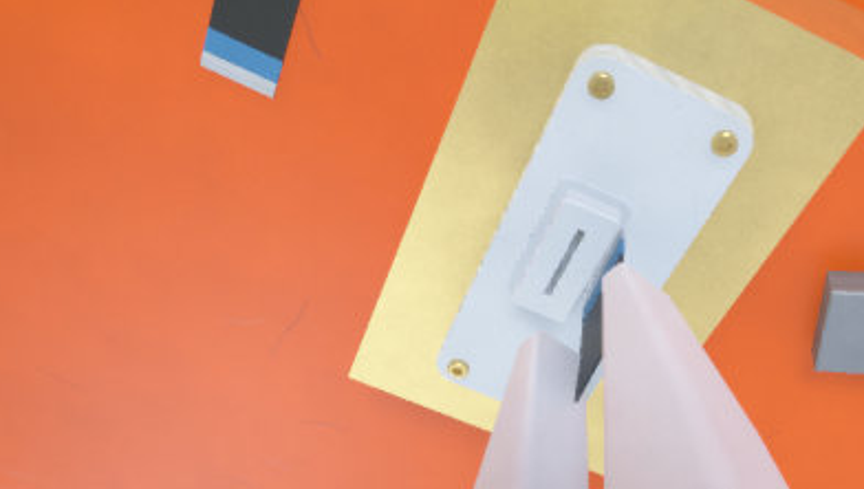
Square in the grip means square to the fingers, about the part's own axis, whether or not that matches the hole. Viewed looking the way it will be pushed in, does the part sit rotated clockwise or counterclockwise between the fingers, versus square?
counterclockwise
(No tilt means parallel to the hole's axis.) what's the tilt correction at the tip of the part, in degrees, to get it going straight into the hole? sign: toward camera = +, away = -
+8°
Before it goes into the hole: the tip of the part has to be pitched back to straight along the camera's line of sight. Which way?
Toward the lens
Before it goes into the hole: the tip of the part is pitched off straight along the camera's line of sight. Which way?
Away from the lens
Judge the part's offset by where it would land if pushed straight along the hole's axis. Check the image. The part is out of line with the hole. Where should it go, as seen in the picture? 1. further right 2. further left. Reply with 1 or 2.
2
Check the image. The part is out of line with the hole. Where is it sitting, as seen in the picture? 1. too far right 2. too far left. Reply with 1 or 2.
1
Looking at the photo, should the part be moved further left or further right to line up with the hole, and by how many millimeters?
Further left, 8.0 mm
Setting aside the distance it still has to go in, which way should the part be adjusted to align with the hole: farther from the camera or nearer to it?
Farther
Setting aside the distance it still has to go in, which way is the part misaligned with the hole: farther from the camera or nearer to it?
Nearer
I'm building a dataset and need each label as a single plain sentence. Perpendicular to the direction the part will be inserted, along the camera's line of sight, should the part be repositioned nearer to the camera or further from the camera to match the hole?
It should be repositioned further from the camera.
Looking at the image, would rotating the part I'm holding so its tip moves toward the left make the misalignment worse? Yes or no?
Yes
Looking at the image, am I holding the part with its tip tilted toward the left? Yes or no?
Yes
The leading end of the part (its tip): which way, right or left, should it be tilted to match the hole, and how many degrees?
Right, 2°
